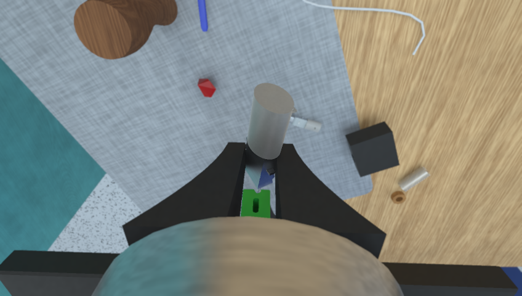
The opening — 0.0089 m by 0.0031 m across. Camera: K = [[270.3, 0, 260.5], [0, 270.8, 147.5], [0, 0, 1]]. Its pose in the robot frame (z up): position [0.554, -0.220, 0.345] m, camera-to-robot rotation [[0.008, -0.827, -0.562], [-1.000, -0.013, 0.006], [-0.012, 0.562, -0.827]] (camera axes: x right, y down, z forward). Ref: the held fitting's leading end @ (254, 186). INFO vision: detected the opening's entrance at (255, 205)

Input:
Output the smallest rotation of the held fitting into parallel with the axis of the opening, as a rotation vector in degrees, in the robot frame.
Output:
[-2, 3, 7]

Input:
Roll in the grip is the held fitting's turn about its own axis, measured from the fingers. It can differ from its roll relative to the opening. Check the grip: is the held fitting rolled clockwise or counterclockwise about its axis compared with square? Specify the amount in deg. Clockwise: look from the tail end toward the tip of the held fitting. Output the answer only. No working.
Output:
31.3 degrees counterclockwise

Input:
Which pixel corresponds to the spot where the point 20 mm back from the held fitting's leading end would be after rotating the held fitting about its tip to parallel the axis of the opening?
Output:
(254, 155)

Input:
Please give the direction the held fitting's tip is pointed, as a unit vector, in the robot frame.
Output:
[-0.96, 0.13, -0.25]

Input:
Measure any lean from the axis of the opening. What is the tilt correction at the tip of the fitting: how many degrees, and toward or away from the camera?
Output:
3.1° toward the camera

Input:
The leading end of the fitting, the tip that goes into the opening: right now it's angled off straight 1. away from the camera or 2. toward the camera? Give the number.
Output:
1

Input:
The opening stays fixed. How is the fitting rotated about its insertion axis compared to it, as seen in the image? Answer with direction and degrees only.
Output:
counterclockwise 31.5 degrees

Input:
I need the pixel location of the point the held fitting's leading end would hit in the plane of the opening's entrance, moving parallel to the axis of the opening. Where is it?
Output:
(255, 216)

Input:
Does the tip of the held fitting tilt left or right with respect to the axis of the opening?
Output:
Left

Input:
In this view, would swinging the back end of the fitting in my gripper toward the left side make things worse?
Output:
No

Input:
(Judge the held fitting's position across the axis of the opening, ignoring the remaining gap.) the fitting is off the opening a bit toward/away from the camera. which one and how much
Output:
toward, 6.7 mm

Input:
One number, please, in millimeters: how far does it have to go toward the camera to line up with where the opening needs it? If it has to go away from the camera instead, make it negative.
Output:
-6.7 mm
